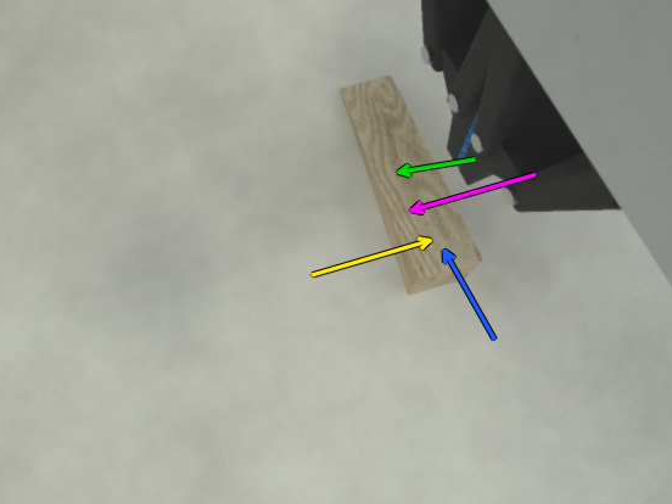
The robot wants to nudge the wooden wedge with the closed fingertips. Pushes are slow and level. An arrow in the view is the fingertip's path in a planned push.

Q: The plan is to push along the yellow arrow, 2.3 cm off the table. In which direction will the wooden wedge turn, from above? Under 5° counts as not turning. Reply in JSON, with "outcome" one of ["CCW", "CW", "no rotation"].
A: {"outcome": "CCW"}
